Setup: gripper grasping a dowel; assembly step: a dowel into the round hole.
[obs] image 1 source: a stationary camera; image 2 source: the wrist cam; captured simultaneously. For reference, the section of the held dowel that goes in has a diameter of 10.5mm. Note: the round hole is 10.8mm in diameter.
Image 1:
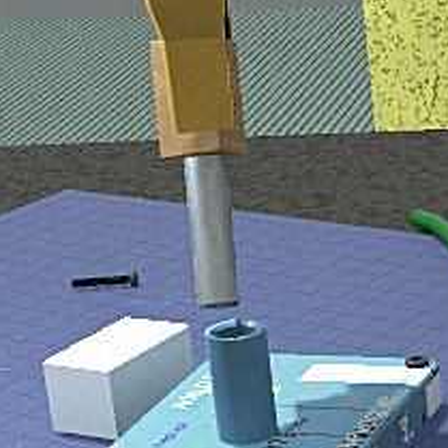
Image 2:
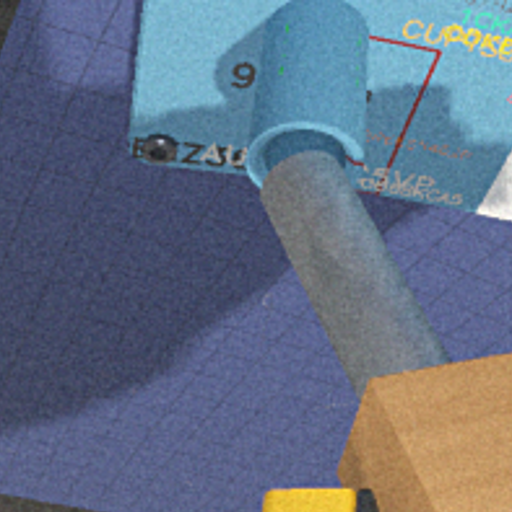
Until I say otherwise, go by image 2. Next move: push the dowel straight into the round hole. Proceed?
No. Tilt the dowel's rear end 22.0° left and 5.3° away from the camera, pivoting on its leading end. Shift the dowel 0.1 cm right and 0.3 cm away from the camera. Then push it straight in.
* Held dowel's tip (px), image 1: (219, 308)
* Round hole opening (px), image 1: (235, 329)
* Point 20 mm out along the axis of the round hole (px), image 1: (225, 252)
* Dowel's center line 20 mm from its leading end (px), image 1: (211, 228)
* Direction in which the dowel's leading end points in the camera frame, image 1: [0.10, 0.99, -0.02]
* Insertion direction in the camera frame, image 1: [0.08, 0.93, 0.36]
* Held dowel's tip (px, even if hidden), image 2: (298, 178)
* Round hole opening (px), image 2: (304, 163)
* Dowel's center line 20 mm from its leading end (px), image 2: (357, 290)
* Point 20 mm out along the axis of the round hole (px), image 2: (296, 283)
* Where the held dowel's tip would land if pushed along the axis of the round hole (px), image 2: (301, 146)
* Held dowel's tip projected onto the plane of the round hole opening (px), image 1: (222, 330)
